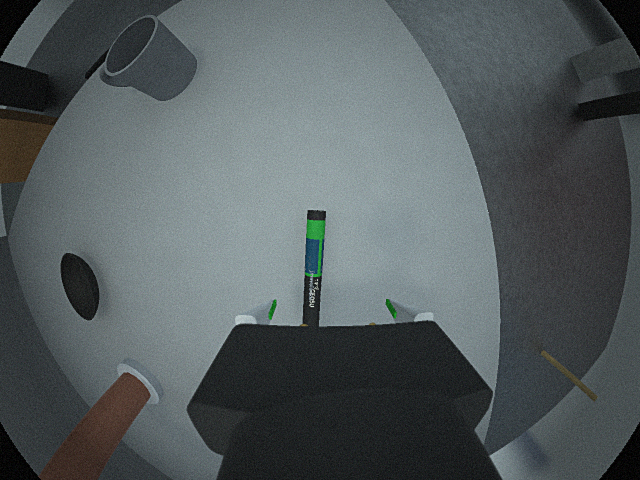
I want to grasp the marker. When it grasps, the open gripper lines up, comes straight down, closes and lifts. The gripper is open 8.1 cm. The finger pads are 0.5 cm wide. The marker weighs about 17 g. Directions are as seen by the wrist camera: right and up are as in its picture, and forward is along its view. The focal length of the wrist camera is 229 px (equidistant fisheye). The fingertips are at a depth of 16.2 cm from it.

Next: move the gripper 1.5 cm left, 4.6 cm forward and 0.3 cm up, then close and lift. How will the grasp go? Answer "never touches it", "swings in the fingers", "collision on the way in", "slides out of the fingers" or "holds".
holds
